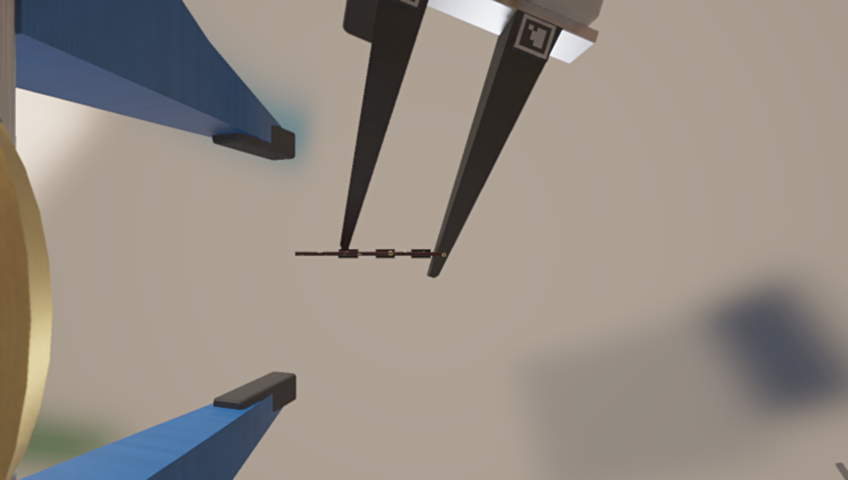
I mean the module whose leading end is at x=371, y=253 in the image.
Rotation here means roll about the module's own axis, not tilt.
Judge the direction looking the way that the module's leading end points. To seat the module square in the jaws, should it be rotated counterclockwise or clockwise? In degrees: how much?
17 deg counterclockwise
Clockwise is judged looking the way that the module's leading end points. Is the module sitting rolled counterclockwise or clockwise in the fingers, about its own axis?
Clockwise
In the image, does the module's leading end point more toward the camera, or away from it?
Toward
